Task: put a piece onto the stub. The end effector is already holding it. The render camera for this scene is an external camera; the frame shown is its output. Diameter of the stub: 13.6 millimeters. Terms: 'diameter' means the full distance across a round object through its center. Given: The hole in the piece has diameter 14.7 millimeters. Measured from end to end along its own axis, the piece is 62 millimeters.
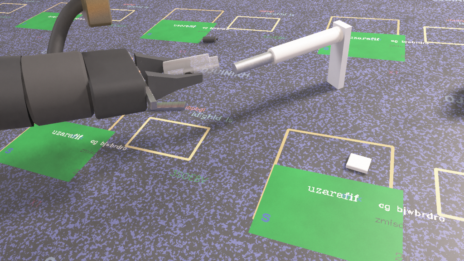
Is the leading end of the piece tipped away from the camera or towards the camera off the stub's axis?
towards
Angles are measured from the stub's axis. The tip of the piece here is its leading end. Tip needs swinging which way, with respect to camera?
Away from the camera.
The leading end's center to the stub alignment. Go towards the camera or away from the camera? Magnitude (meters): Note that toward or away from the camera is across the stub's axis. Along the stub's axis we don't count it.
Can't tell exactly from this view: somewhere between 0.008 m towards and 0.006 m away. I'd look again from closer, or from another side.
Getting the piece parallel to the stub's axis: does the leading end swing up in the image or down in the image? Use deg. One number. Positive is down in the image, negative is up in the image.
-8
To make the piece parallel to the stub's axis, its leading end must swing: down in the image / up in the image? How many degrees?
8° up
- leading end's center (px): [219, 64]
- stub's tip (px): [234, 69]
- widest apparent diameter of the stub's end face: 12 px
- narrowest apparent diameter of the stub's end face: 4 px
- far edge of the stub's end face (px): [232, 69]
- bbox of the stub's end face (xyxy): [231, 63, 237, 74]
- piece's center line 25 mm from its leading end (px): [197, 68]
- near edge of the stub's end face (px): [236, 68]
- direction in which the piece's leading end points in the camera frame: [0.98, -0.18, 0.00]
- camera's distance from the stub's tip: 39.5 cm
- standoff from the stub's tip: 0.015 m
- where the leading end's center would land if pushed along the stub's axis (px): [230, 61]
